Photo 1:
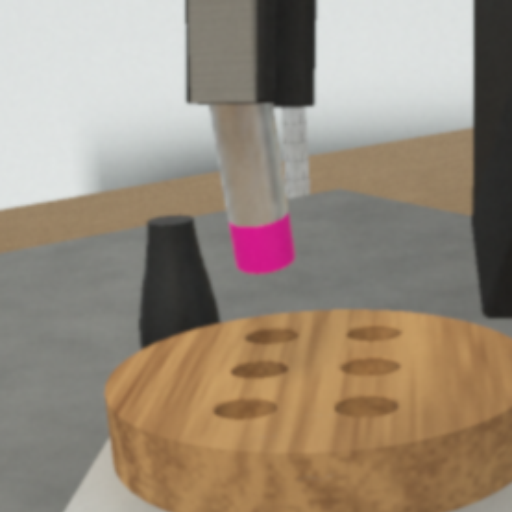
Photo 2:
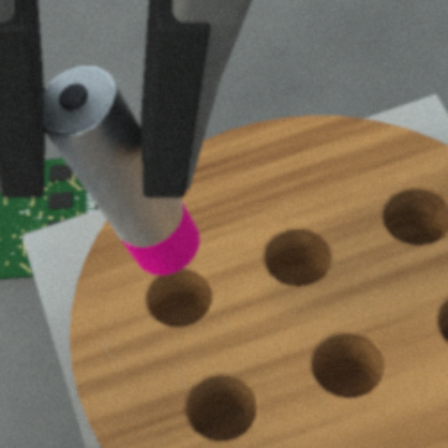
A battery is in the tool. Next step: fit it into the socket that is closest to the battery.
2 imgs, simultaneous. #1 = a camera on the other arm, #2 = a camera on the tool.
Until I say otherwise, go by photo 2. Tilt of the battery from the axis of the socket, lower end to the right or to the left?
right

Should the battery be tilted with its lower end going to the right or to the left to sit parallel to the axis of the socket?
left

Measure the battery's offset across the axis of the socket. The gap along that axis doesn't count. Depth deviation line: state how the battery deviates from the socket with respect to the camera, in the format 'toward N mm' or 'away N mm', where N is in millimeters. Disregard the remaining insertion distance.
toward 8 mm

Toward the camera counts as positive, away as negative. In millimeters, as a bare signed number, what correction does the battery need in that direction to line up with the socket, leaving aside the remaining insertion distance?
-8

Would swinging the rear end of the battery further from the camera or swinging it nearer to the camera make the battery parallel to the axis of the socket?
nearer

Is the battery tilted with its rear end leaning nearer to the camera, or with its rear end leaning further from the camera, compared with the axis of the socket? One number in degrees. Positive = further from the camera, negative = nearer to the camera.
2
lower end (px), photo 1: (265, 261)
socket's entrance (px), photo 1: (245, 407)
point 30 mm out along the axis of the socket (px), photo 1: (237, 293)
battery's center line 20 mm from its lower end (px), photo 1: (253, 183)
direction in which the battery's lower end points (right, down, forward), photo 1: [0.17, 0.83, 0.53]
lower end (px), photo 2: (167, 245)
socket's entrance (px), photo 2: (179, 296)
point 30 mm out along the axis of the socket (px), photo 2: (166, 233)
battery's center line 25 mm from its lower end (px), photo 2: (126, 180)
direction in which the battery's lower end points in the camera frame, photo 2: [0.36, 0.43, 0.82]
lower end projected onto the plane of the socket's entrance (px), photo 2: (183, 325)
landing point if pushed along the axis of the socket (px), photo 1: (275, 408)

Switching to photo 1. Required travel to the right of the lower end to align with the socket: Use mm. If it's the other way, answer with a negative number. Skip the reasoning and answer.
-7

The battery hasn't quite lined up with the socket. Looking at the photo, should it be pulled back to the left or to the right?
It should be pulled back to the left.
